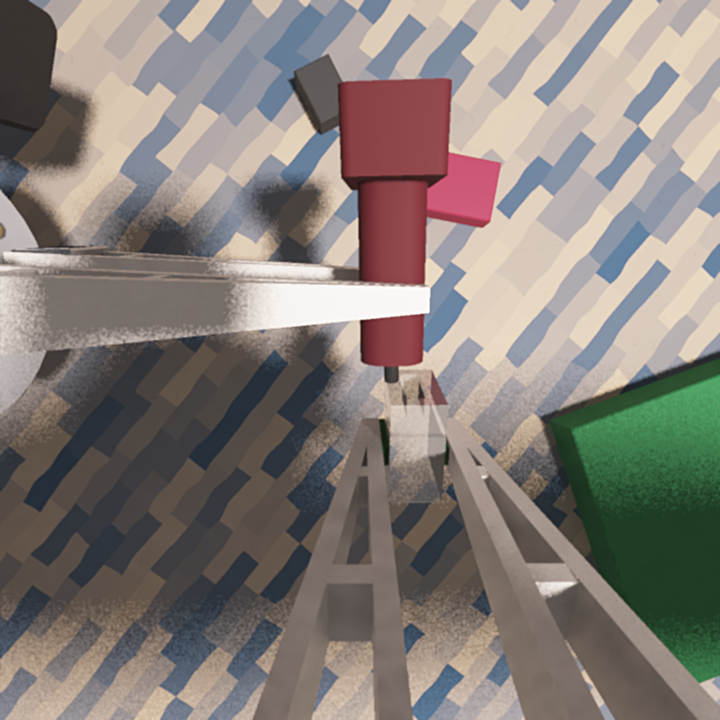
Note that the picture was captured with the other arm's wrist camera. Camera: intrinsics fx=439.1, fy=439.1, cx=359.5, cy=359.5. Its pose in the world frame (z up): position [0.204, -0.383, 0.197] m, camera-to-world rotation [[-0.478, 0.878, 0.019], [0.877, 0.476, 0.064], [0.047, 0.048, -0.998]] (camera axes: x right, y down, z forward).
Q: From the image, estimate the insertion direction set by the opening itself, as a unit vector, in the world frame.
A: [0.84, 0.47, -0.28]
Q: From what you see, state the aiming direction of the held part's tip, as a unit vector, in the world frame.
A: [0.84, 0.49, -0.25]
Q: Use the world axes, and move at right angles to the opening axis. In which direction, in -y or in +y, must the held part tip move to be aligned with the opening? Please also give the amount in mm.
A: 4.8 mm +y
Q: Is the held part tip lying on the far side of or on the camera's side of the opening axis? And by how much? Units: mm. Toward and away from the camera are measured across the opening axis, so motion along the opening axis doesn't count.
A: 5.6 mm to the far side
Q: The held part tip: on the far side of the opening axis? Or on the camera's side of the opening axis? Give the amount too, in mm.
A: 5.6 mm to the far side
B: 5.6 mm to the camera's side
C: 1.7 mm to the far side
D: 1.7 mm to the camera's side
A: A
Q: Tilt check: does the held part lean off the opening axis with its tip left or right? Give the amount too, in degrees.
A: 1 degree right
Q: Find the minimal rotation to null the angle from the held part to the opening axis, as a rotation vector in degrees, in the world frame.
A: [-1, 1, -1]
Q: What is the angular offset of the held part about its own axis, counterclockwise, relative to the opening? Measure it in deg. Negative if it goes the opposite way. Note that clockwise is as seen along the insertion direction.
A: -3
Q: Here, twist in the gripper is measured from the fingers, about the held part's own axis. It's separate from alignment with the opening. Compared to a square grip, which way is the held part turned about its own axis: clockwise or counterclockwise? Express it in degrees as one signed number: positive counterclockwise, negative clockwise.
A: 0
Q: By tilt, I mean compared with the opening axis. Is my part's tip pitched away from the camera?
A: No.
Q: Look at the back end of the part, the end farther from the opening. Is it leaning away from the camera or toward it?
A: Away
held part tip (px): [390, 374]
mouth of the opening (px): [413, 385]
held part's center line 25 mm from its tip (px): [391, 270]
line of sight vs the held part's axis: 71 degrees
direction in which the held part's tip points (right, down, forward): [0.02, 0.96, 0.30]
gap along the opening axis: 0.3 mm
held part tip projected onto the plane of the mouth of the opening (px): [390, 375]
